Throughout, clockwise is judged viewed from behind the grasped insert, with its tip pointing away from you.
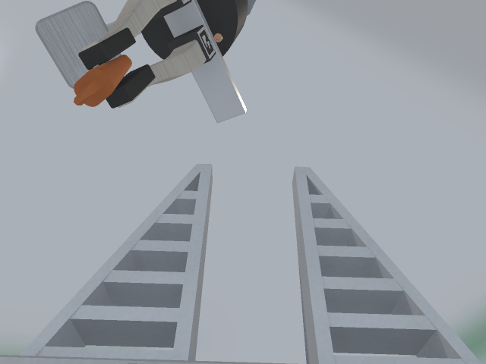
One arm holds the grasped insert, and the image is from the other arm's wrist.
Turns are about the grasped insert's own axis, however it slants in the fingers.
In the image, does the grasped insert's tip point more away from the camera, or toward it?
toward

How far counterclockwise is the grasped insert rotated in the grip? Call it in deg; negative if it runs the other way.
-13
